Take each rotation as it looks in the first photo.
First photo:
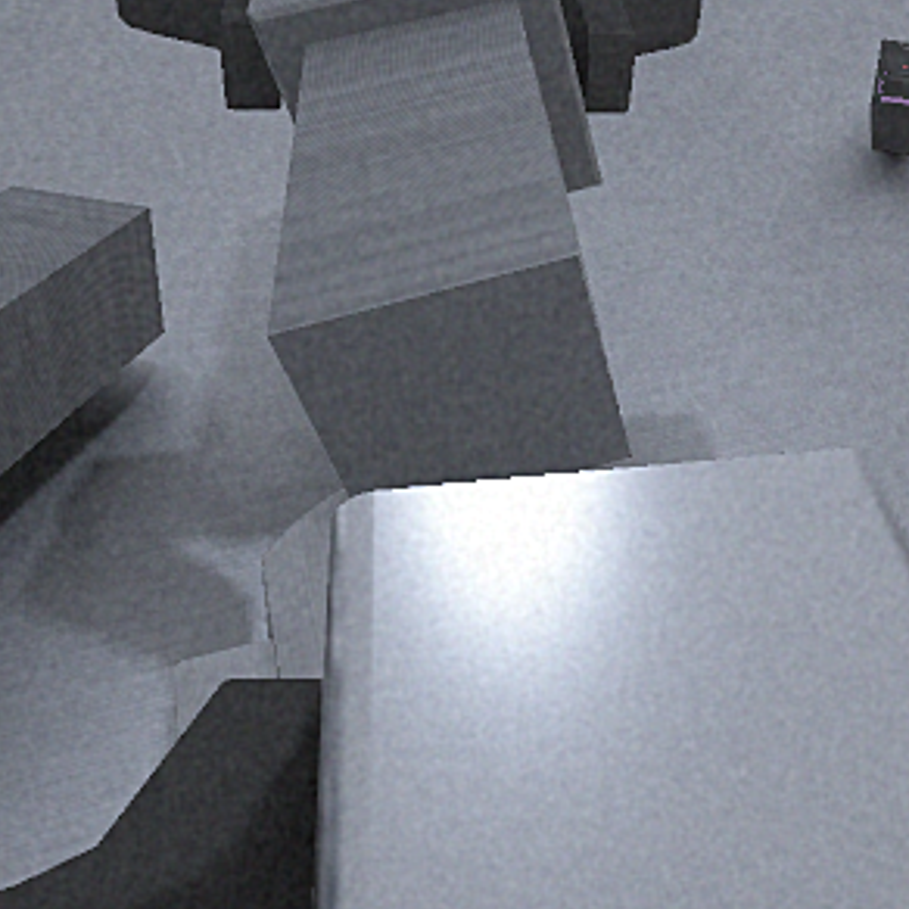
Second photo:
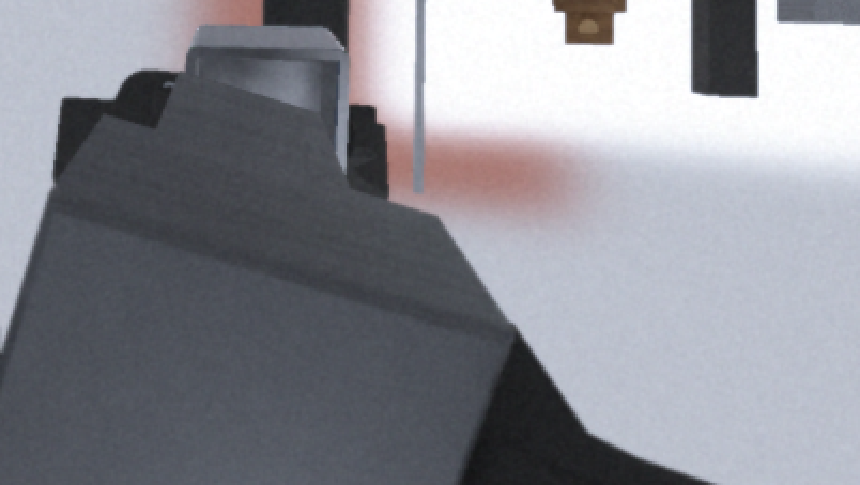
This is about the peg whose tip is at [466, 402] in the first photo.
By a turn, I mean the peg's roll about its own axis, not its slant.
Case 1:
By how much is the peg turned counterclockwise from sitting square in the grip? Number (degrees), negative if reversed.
16
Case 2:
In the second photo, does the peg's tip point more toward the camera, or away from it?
Away
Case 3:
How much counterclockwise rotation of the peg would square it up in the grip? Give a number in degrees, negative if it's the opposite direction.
-16
